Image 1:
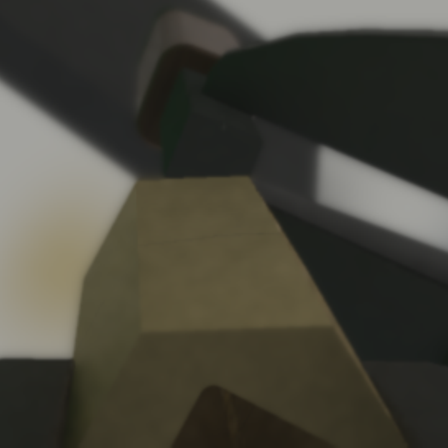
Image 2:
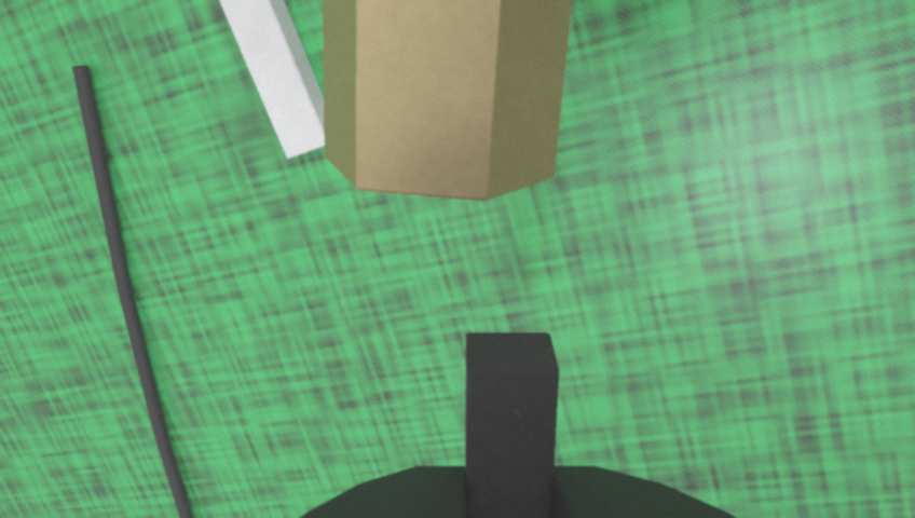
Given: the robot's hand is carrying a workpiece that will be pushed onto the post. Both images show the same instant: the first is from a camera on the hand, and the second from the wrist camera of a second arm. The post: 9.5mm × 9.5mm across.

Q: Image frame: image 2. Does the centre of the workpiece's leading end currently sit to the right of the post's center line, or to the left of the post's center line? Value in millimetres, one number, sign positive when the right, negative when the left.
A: -7.6
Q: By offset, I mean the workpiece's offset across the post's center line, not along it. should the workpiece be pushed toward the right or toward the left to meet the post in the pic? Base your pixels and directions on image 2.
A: toward the right
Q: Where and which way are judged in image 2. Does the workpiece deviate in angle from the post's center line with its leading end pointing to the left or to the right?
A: left
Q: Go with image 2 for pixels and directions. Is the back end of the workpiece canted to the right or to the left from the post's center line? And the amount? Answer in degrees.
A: 3 degrees right
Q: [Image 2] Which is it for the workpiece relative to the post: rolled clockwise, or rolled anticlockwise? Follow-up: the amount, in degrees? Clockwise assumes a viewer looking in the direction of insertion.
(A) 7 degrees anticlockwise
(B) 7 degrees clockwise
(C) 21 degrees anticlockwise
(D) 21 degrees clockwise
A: B
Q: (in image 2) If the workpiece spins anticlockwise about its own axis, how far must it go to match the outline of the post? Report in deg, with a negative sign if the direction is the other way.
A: 7
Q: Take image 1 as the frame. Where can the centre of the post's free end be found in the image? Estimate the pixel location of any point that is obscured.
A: (213, 161)
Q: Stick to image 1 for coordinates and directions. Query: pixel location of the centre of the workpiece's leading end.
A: (194, 273)
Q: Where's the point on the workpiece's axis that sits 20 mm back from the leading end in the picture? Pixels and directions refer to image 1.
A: (208, 337)
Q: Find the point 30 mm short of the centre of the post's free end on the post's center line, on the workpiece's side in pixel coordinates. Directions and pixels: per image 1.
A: (232, 235)
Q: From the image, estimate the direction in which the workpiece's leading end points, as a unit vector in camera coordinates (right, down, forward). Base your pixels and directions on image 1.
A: [-0.01, -0.09, 1.00]
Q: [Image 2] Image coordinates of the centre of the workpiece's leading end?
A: (437, 169)
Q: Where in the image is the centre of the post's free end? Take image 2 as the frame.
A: (510, 352)
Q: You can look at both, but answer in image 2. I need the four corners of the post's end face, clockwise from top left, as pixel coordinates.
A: (465, 332), (549, 332), (560, 374), (466, 374)
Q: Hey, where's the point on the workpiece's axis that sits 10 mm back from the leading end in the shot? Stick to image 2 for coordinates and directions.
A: (442, 64)
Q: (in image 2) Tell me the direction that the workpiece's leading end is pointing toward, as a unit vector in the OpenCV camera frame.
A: [-0.05, 0.93, 0.36]
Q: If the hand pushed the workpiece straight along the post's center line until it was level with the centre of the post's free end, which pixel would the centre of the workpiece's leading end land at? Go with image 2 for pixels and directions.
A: (439, 350)
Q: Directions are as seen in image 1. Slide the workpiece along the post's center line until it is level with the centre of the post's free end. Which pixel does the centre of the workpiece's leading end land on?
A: (187, 219)
